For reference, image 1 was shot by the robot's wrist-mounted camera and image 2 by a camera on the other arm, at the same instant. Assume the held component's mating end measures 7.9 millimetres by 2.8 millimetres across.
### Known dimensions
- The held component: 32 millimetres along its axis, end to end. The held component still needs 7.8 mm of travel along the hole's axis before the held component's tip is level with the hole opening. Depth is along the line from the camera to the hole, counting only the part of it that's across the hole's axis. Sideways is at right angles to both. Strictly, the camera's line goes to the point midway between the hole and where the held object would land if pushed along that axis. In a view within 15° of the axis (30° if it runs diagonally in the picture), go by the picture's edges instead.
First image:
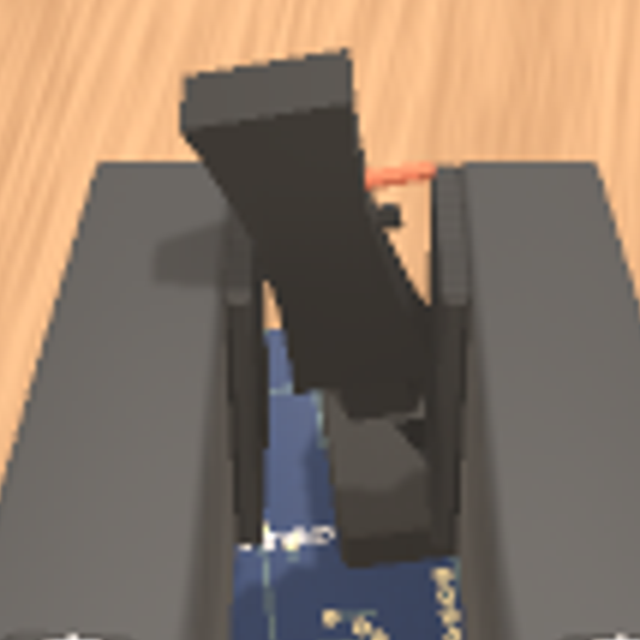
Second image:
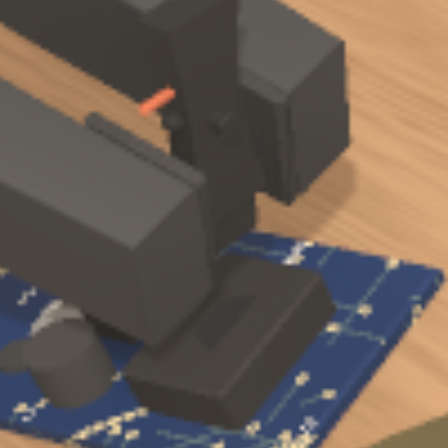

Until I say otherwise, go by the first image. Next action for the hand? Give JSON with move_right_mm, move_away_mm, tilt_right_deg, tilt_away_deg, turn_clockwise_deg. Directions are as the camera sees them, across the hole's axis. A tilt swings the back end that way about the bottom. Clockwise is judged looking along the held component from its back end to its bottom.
{"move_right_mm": 5.4, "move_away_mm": 1.0, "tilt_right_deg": 10, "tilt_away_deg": -7, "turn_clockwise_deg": -6}
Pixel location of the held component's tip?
(382,402)
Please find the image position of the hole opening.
(457,435)
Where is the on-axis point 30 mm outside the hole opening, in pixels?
(459,217)
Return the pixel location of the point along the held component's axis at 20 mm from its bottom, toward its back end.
(315,224)
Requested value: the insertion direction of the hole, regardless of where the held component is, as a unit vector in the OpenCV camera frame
[0.05, 0.60, 0.80]
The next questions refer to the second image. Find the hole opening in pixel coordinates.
(221,320)
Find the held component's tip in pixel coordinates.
(224,239)
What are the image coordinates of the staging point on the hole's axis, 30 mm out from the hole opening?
(122,129)
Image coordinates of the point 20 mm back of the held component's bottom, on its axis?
(202,97)
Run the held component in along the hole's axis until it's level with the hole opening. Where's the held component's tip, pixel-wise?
(247,285)
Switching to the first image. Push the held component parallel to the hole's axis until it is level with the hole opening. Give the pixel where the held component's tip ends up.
(385,449)
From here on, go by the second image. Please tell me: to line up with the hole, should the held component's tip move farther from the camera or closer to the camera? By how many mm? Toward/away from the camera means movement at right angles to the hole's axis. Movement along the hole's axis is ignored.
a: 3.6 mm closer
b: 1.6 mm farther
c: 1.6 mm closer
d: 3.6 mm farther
a
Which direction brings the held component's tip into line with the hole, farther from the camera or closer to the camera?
closer
